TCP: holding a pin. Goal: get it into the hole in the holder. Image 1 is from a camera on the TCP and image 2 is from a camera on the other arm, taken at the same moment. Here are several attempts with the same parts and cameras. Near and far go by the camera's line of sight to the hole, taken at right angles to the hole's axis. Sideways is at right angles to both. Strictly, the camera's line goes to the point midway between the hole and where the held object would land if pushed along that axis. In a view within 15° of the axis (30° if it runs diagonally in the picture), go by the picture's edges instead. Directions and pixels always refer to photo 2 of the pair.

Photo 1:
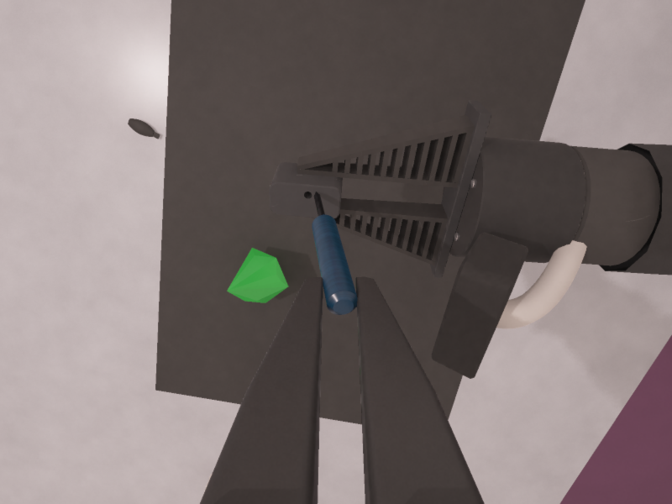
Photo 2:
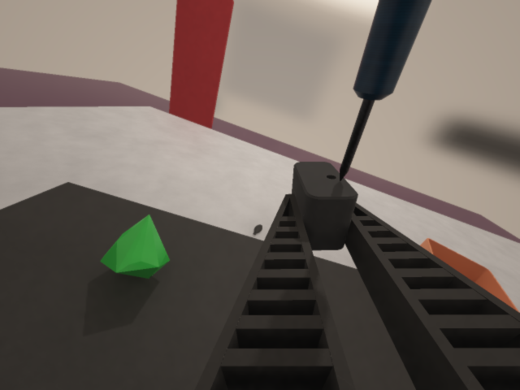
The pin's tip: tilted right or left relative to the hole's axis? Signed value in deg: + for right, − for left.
-6

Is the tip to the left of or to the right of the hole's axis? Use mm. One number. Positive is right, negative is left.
4

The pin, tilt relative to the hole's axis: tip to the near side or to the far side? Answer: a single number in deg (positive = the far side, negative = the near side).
9

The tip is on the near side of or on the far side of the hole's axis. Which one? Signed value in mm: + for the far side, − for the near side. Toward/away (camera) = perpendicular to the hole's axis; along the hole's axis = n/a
-3
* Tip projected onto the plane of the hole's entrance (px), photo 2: [340, 181]
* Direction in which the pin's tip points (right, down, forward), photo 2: [-0.01, 0.76, 0.65]

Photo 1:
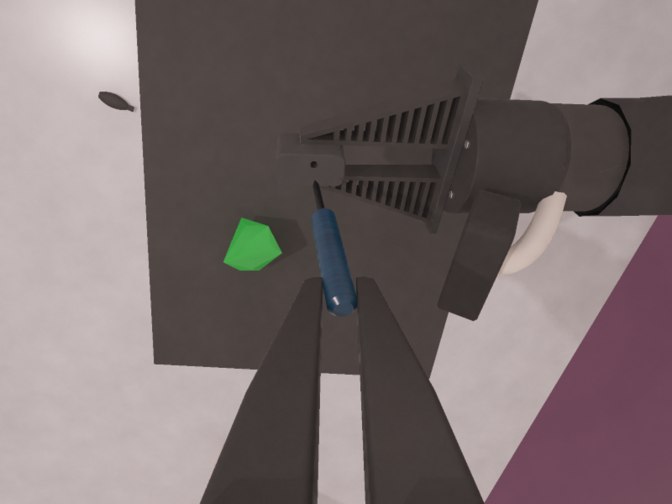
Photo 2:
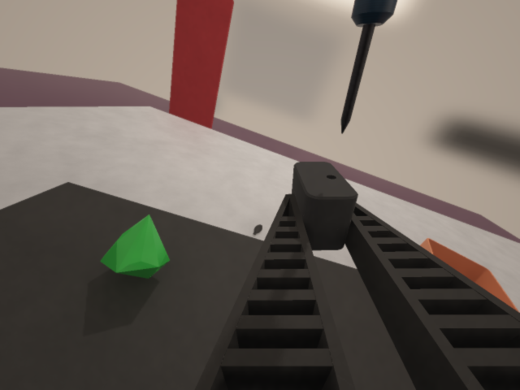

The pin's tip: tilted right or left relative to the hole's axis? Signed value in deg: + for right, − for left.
-3

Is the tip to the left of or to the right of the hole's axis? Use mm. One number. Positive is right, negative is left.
1

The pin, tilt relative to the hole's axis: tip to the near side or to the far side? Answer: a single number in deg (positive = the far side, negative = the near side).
3

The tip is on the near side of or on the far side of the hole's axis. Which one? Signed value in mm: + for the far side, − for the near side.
1
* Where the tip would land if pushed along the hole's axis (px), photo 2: [333, 176]
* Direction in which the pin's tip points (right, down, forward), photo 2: [-0.01, 0.83, 0.56]
